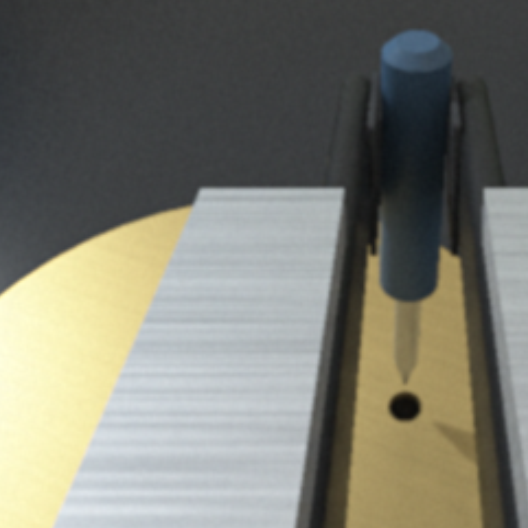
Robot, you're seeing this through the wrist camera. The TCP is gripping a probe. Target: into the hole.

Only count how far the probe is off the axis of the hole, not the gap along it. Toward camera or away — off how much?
0.9 mm away from the camera.

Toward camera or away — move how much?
0.9 mm toward the camera.

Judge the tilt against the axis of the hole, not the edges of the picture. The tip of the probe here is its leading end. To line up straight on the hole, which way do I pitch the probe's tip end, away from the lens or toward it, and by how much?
Away from the lens, 5°

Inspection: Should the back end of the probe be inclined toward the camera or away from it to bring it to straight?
The back end should be inclined 5° toward the camera.

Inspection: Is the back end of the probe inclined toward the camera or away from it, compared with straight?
The back end is inclined 5° away from the camera.
